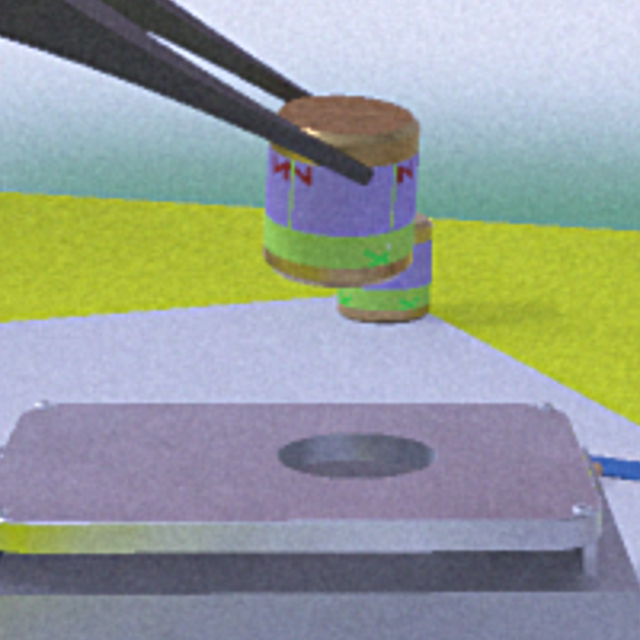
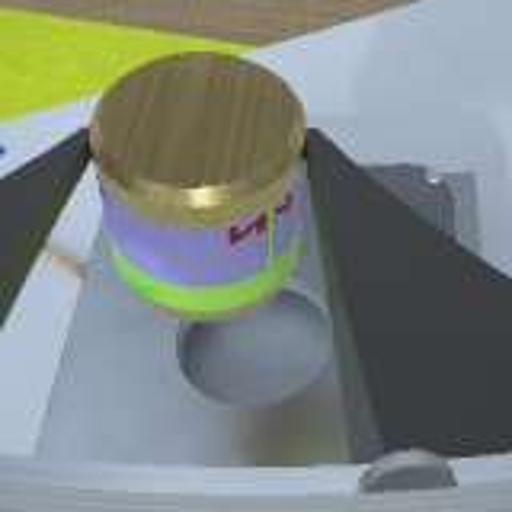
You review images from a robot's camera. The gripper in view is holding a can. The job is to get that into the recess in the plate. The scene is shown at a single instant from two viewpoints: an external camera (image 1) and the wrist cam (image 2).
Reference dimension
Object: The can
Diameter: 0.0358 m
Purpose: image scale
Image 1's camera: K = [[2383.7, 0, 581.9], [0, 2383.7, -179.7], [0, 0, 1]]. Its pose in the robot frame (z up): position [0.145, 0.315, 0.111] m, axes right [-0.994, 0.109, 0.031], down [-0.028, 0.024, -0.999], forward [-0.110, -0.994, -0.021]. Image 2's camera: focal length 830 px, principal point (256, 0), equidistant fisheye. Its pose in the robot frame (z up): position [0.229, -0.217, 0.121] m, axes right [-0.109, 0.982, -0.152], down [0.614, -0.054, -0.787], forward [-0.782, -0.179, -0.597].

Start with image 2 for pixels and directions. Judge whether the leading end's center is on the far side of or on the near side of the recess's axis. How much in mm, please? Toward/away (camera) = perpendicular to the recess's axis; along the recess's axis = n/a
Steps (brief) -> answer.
Image 2: leading end at (206, 249), recess at (253, 336)
Image 1: leading end at (337, 264), recess at (357, 455)
Let g be the gap along the axis, d the offset away from image 2's camera, and s the offset to the right in image 2
s ≈ -3.6 mm
In image 2 it looks 19.1 mm out along the axis: 0.51 g + 0.86 d + 0.01 s = 19.1
In image 1 it looks 44.3 mm out along the axis: 0.96 g + 0.11 d - 0.25 s = 44.3
Solving: g = 45.8 mm, d = -4.9 mm
=> 4.9 mm to the near side
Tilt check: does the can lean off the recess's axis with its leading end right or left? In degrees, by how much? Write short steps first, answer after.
Leading end at (206, 249)
30 mm back along its center line: (198, 144)
If it were straight, that would be at (171, 146)
The difference has a component of 26.2 px right
At about 5.91 px/mm, that's 26.2 / 5.91 = 4.4 mm
Its top leans asin(4.4 / 30) = 8° that way, so its leading end points left
=> 8° left
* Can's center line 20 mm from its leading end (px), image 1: (341, 184)
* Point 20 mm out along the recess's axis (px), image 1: (359, 372)
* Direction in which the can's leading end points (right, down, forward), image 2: [0.00, 0.80, 0.60]
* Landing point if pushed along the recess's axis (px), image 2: (244, 357)
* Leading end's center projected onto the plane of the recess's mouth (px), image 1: (332, 453)
